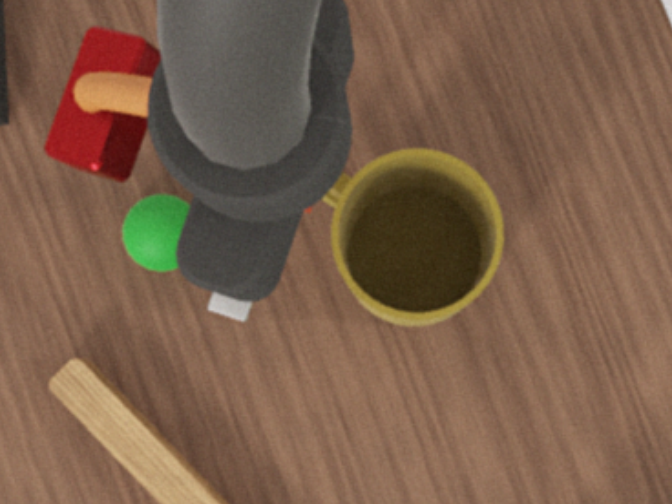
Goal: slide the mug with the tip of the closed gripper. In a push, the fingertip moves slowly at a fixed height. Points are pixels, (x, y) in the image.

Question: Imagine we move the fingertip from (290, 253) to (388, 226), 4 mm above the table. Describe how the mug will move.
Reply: It slides, and turns clockwise by about 25° (seen from above).
